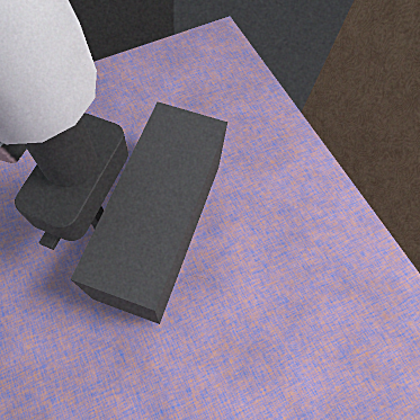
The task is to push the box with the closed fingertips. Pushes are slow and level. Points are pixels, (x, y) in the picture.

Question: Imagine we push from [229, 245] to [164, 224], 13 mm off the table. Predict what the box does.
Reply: It slides along with almost no turn.
